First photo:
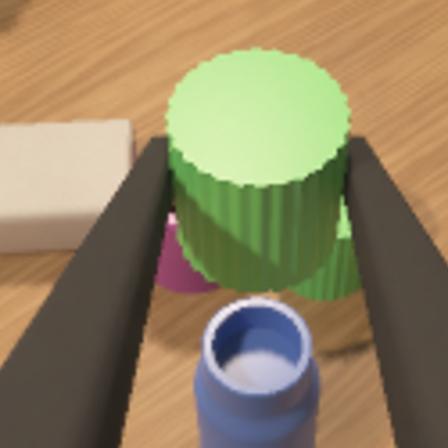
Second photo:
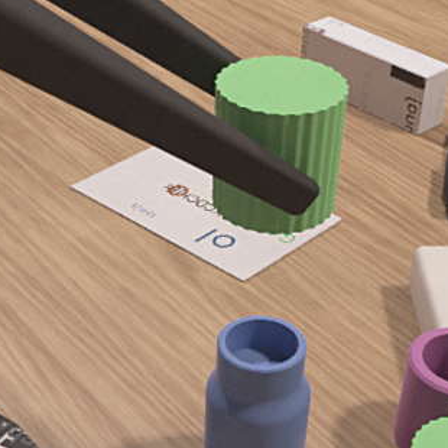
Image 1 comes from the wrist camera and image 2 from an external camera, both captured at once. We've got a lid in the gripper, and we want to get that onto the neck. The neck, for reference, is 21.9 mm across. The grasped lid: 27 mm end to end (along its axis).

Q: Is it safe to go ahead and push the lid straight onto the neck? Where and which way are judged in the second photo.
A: Yes. It's lined up and straight, so guide it straight on.
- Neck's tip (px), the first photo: x=257, y=344
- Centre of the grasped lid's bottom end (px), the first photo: x=257, y=225
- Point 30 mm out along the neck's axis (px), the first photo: x=257, y=258
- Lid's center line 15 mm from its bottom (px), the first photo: x=258, y=167
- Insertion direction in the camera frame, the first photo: [0.00, 0.64, 0.77]
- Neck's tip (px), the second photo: x=262, y=341
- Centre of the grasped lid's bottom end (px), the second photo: x=273, y=200
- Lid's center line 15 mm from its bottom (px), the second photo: x=277, y=138
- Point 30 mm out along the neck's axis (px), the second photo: x=269, y=237
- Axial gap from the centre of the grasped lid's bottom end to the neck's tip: 39.6 mm
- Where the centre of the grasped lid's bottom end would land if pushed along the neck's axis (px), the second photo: x=262, y=342
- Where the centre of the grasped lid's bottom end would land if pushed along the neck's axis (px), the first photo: x=257, y=344
